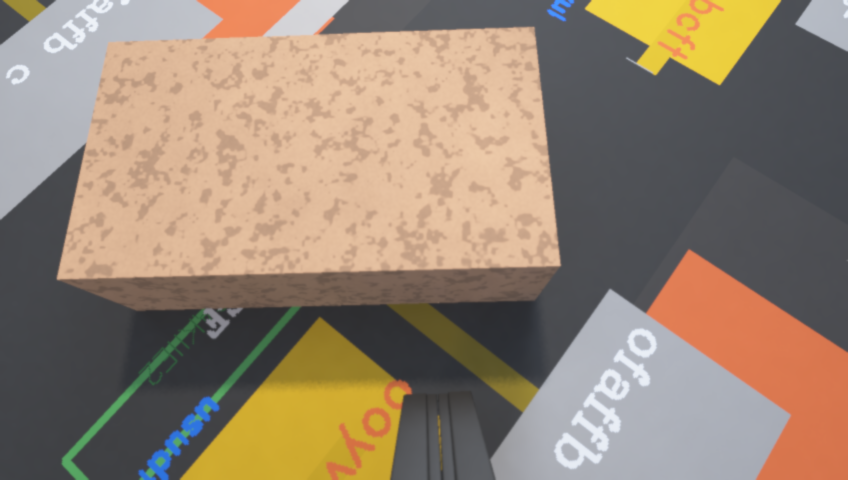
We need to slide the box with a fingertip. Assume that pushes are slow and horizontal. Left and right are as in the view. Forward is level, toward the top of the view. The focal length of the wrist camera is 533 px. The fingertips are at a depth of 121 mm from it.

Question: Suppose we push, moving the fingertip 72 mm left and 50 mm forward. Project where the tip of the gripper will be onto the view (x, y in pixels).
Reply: (161, 210)

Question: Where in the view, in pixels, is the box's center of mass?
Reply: (327, 174)

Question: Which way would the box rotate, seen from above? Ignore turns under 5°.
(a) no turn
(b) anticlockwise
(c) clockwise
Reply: c

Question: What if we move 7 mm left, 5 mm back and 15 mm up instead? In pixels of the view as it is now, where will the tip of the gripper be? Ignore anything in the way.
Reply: (404, 437)
